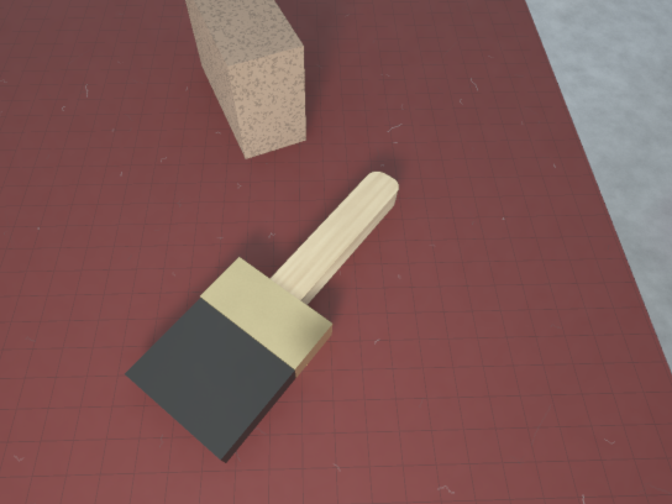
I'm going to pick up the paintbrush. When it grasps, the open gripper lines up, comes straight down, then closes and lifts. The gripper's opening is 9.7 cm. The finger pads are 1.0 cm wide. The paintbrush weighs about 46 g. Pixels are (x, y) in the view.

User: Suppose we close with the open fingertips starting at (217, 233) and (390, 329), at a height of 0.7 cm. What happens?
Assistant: It's held firmly, and lifts cleanly.
